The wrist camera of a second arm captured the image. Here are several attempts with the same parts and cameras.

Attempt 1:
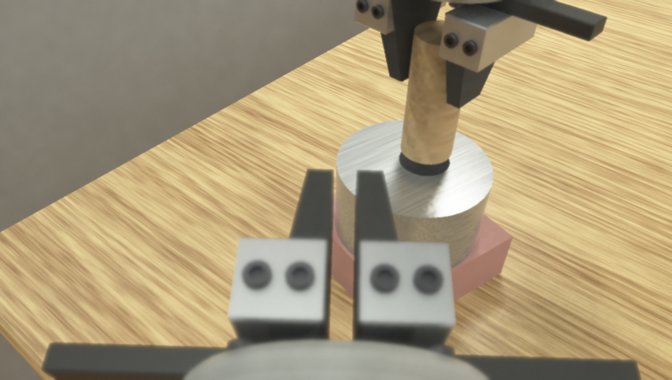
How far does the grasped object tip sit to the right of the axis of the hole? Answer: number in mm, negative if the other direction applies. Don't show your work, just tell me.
0.0
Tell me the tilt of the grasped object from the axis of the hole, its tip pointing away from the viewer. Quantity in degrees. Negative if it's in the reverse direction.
0
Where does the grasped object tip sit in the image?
(426, 148)
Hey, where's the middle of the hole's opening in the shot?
(424, 160)
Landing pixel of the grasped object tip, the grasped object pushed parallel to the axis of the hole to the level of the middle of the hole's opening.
(424, 160)
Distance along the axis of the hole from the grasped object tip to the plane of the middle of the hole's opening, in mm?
7.0 mm

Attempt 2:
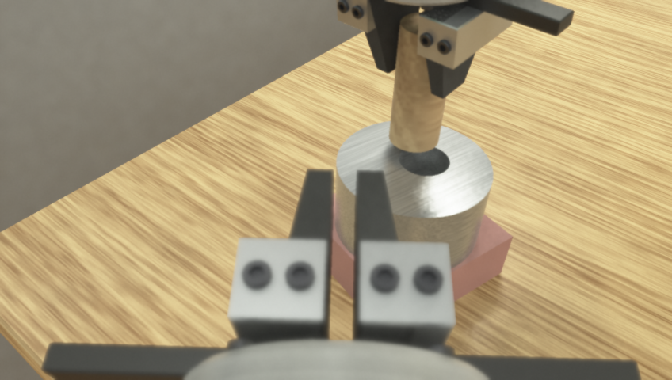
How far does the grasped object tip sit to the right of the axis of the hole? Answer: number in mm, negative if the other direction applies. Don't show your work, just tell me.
-6.7
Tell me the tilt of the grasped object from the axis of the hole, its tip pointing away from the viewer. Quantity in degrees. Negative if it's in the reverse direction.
0
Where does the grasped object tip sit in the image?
(413, 137)
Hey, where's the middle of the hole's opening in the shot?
(424, 160)
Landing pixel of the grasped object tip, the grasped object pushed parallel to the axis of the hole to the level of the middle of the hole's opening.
(412, 147)
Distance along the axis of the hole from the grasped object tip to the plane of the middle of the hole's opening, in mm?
5.9 mm

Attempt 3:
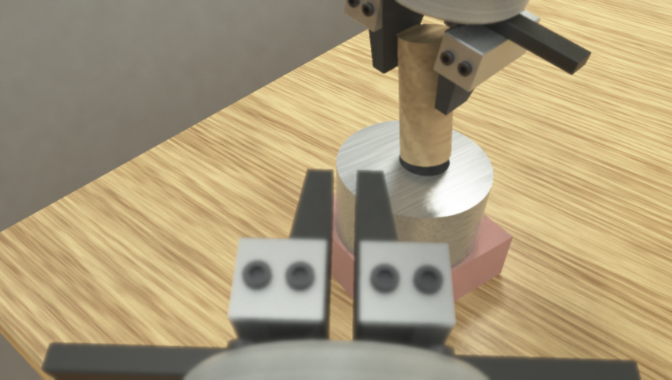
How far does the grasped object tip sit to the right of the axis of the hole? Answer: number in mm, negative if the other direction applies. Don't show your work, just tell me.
0.0
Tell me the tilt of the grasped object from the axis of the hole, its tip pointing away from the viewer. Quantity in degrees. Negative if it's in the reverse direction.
-5
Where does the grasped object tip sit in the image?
(425, 153)
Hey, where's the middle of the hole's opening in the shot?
(424, 160)
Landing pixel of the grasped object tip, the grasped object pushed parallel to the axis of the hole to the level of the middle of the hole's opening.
(424, 160)
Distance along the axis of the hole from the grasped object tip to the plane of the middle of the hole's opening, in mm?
4.3 mm

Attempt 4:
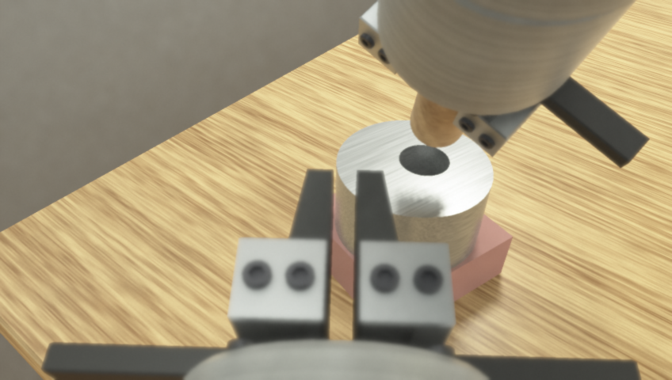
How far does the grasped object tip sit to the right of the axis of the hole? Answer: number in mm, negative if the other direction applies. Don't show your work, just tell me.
3.1
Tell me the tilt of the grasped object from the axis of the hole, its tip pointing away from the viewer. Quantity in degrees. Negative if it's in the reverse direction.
34
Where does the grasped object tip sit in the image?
(437, 121)
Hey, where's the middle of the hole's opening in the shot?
(424, 160)
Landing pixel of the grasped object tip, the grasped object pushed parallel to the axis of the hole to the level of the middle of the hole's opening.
(429, 169)
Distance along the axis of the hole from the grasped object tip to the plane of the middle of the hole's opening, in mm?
27.2 mm

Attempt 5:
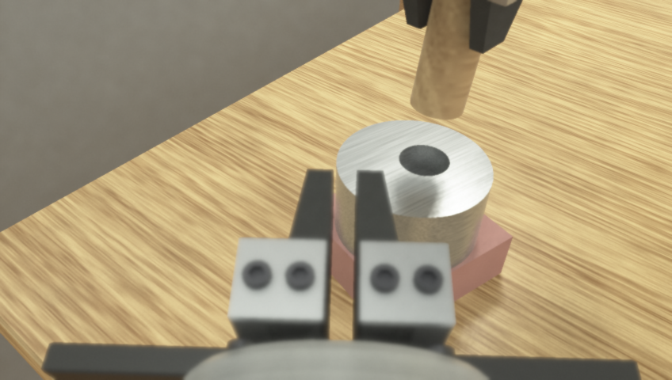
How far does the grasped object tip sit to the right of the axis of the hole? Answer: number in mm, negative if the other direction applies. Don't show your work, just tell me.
1.6
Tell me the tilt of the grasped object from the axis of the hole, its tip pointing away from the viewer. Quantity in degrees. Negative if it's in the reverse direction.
-3
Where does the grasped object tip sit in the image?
(436, 105)
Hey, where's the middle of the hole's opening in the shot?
(424, 160)
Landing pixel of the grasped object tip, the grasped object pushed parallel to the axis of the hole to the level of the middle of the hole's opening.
(427, 158)
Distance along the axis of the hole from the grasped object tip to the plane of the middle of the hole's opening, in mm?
30.7 mm

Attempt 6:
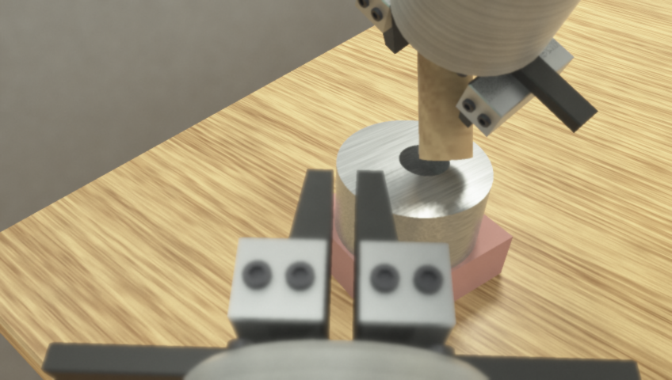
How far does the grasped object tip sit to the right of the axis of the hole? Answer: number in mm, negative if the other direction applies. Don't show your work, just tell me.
9.8
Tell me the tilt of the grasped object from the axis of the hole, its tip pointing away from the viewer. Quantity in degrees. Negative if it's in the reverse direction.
-30
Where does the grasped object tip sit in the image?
(445, 157)
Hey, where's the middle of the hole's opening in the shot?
(424, 160)
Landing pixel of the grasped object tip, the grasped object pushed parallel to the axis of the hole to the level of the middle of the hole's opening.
(442, 172)
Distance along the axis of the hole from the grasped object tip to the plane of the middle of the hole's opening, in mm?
9.3 mm

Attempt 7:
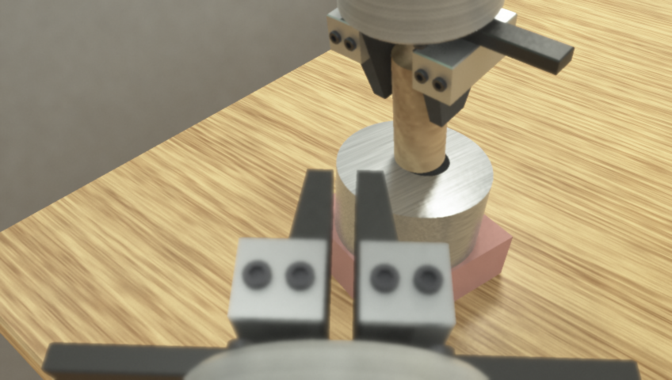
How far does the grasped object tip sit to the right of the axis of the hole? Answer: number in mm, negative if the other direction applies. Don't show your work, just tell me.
-2.7
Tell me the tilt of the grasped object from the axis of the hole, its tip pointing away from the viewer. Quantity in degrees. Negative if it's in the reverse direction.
9
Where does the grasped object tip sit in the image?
(419, 154)
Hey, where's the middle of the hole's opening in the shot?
(424, 160)
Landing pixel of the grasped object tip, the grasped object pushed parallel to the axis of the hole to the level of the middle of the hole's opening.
(418, 158)
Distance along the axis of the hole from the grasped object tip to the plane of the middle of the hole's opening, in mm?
2.4 mm

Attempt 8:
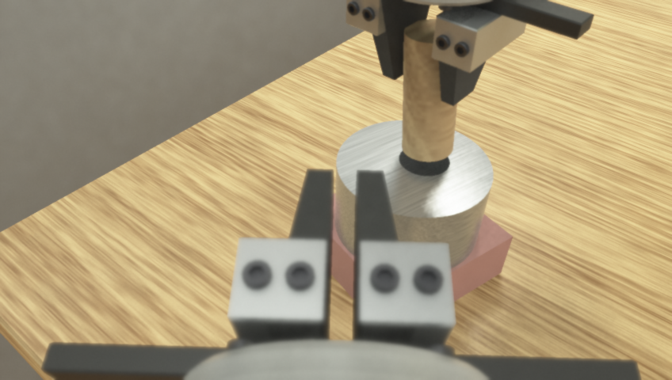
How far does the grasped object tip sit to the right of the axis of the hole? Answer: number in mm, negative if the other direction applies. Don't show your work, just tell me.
0.4
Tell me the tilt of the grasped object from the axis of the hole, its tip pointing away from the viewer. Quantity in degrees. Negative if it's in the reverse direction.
-1
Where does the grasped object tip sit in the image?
(427, 146)
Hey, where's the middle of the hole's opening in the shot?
(424, 160)
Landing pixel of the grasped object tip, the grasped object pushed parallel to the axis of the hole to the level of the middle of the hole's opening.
(425, 156)
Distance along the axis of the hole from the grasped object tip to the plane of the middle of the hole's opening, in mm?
5.9 mm
